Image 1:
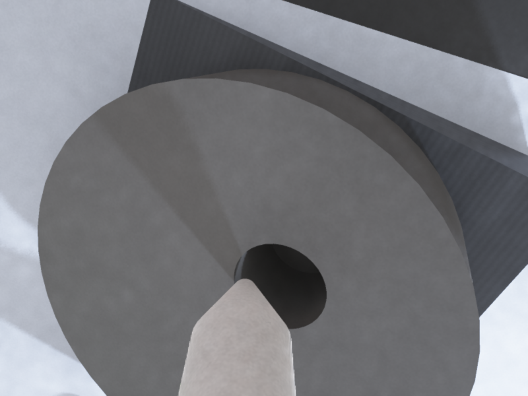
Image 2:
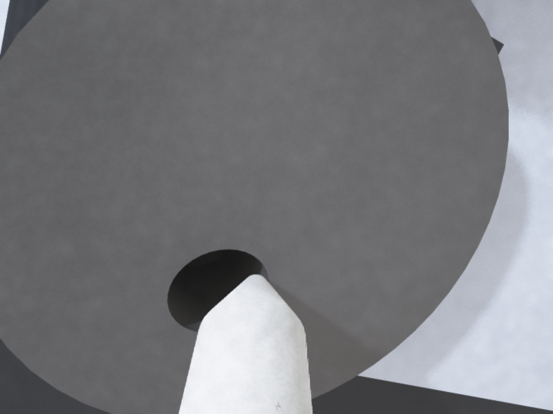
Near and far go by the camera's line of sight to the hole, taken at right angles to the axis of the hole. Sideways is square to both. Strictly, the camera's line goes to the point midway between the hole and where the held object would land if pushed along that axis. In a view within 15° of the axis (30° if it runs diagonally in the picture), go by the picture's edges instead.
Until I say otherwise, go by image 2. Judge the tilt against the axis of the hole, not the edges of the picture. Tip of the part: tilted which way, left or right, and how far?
17.8° to the right
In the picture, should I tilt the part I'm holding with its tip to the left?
Yes
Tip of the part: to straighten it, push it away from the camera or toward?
Toward
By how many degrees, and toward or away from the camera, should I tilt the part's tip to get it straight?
9.4 degrees, toward the camera.
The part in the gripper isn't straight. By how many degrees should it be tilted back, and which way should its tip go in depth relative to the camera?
9.4°, tip toward the camera
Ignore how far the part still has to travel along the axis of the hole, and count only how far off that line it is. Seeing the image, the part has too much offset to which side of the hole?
The right
